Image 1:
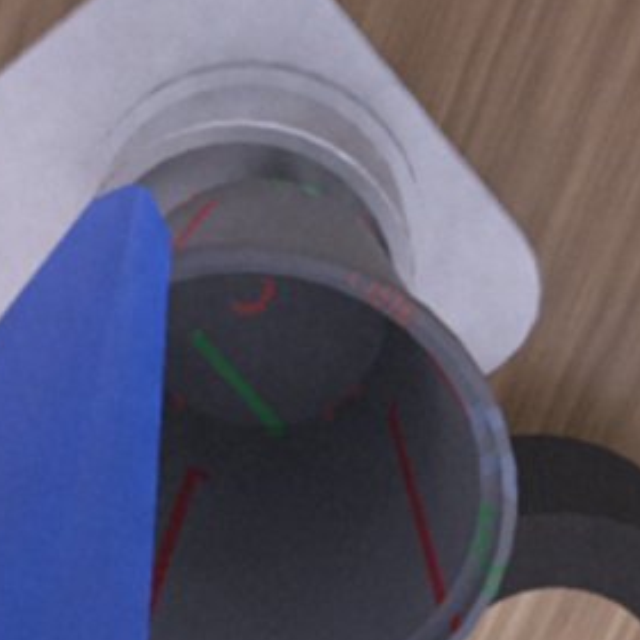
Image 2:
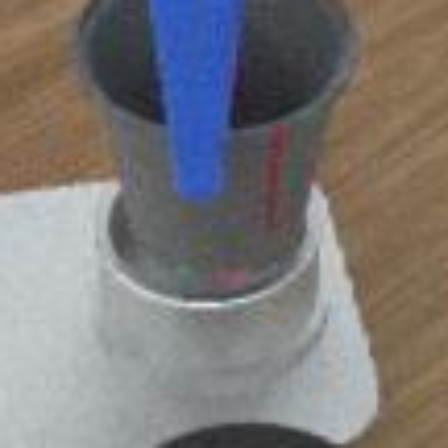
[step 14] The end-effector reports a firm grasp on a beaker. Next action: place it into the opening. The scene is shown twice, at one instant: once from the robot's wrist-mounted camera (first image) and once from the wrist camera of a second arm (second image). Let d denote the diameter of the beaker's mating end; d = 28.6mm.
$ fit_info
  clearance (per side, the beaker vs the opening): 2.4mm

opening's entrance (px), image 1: (241, 290)
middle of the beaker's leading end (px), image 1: (261, 307)
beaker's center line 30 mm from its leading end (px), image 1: (250, 451)
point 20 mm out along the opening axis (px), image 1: (228, 371)
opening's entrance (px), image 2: (207, 220)
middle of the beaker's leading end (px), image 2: (217, 214)
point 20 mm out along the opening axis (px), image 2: (204, 131)
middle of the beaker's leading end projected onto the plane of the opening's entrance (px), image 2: (217, 227)
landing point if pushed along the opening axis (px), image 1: (262, 295)
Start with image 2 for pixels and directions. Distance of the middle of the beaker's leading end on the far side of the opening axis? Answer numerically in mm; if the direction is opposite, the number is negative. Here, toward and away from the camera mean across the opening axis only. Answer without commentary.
-1.7
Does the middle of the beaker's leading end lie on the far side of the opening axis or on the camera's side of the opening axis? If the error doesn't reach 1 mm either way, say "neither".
camera's side
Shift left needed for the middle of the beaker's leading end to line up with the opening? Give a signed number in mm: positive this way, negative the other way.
1.6
